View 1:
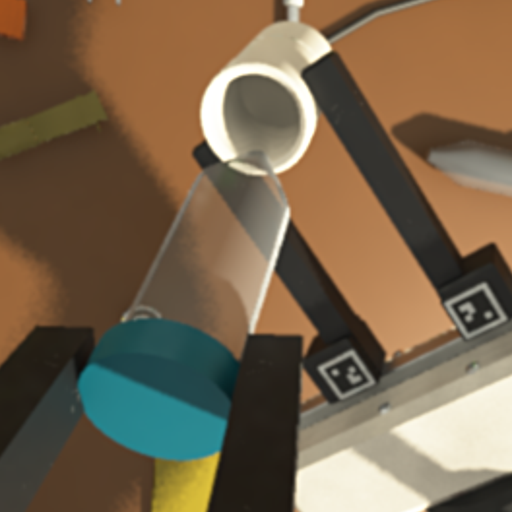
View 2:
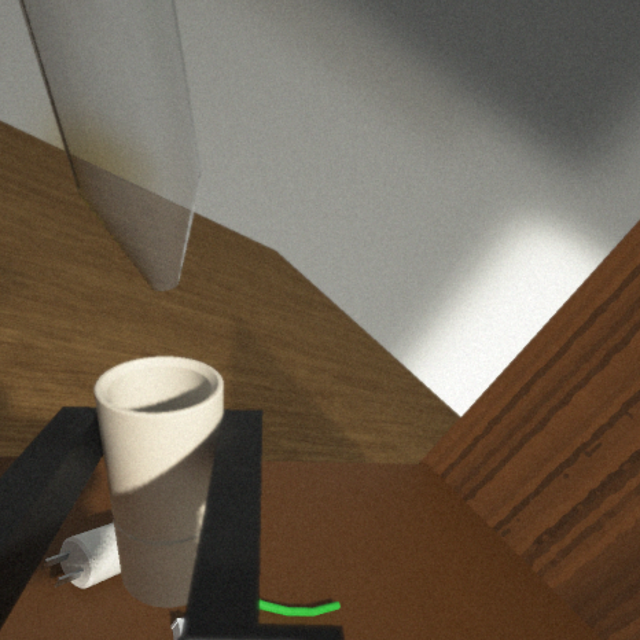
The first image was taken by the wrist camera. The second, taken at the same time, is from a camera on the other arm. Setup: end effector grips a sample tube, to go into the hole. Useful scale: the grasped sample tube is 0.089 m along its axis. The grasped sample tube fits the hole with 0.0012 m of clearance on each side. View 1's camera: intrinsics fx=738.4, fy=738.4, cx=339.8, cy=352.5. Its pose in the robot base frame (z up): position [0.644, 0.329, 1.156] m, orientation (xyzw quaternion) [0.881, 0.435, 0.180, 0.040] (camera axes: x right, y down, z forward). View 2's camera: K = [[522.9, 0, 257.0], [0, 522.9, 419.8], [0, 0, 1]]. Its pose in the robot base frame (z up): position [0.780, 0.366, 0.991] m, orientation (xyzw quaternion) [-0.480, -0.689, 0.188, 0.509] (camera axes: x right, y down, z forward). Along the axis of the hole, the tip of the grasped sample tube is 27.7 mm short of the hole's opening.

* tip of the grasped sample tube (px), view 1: (258, 160)
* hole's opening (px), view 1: (255, 121)
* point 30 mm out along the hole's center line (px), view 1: (232, 154)
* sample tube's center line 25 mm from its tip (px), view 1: (237, 213)
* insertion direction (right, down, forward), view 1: [0.10, -0.55, 0.83]
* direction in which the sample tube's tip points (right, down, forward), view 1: [0.13, -0.70, 0.70]
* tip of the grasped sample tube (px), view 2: (164, 284)
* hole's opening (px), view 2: (159, 382)
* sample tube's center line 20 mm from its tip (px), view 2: (143, 192)
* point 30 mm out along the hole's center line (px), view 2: (151, 267)
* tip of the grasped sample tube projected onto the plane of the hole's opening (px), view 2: (171, 392)
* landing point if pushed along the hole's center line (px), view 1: (276, 129)
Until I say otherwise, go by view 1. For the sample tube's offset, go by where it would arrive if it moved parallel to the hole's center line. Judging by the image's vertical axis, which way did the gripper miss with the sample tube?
Down
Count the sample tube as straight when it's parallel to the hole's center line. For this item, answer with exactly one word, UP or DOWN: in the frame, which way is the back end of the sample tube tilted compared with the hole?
DOWN
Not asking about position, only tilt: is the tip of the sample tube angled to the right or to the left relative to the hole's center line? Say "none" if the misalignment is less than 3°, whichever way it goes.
none
